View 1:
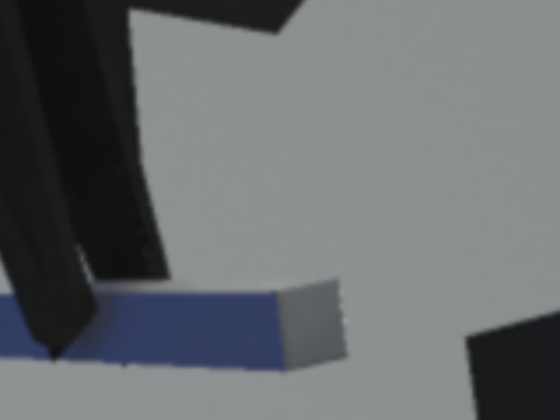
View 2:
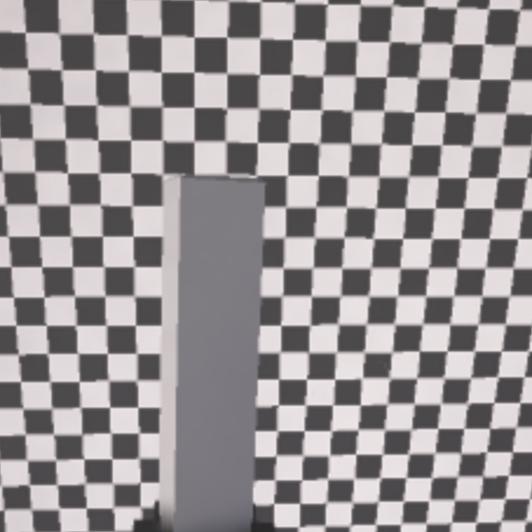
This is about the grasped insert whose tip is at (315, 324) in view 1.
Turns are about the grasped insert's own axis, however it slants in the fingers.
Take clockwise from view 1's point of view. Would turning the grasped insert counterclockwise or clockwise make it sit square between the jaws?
Clockwise
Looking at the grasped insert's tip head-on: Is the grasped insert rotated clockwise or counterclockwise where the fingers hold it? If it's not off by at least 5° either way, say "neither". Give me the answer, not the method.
Counterclockwise
